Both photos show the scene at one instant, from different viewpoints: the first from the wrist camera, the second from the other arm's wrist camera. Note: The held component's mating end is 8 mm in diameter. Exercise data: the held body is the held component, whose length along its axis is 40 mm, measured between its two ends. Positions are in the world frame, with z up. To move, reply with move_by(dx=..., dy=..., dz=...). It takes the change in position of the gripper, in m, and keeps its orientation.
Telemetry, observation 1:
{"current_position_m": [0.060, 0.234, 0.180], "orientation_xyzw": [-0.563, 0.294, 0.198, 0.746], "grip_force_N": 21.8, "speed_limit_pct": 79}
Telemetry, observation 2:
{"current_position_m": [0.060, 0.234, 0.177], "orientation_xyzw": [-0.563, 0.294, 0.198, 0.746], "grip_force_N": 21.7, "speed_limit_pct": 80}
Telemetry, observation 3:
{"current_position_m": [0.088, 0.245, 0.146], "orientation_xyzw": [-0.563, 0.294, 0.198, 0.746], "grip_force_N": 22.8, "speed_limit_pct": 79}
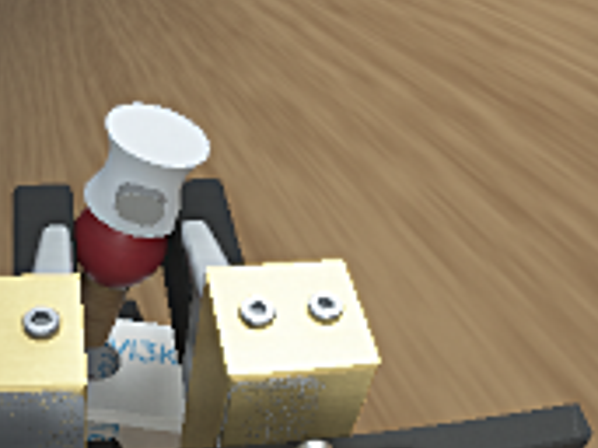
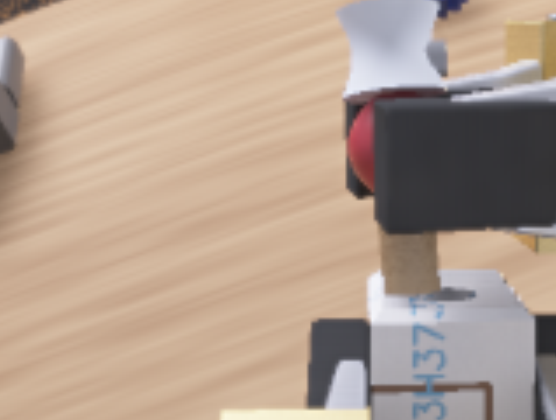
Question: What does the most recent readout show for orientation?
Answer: [-0.563, 0.294, 0.198, 0.746]

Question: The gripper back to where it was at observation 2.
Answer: move_by(dx=-0.028, dy=-0.011, dz=0.031)
